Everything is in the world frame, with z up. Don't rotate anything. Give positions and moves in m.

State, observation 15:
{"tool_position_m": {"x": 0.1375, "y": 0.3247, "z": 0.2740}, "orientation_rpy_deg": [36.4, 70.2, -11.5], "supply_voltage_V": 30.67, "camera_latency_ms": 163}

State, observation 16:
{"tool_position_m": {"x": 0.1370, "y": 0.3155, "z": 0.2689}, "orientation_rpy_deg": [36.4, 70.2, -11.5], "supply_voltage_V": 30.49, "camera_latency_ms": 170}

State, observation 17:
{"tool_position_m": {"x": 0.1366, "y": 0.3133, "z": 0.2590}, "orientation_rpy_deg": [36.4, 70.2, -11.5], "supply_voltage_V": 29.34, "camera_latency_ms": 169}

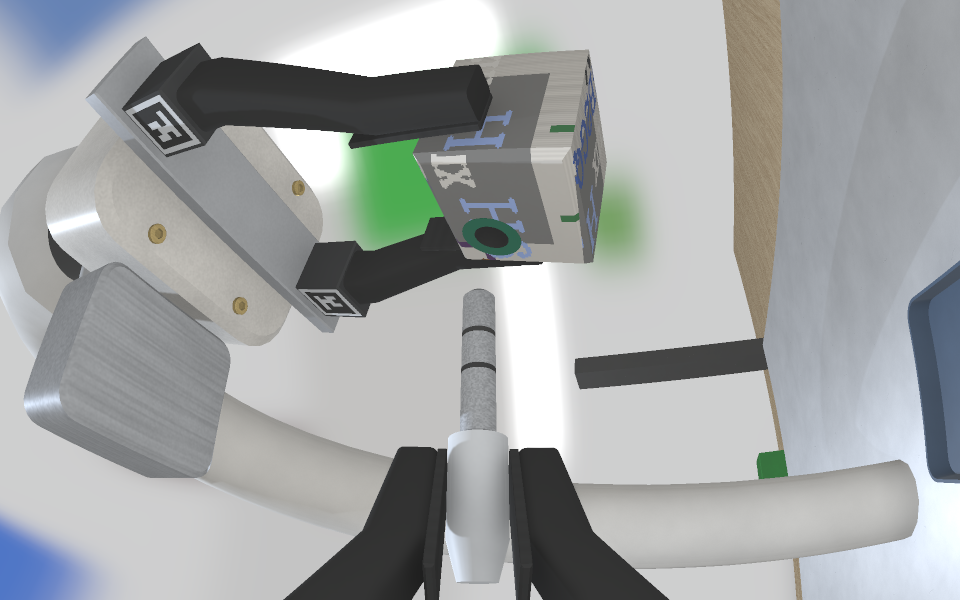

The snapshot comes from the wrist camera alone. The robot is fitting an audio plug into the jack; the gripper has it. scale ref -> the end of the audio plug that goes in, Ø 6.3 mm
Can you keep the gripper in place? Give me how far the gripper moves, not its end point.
{"x": 0.0000, "y": 0.0000, "z": 0.0000}
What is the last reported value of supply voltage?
29.34 V
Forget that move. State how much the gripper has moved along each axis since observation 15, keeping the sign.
{"x": -0.0009, "y": -0.0114, "z": -0.0150}
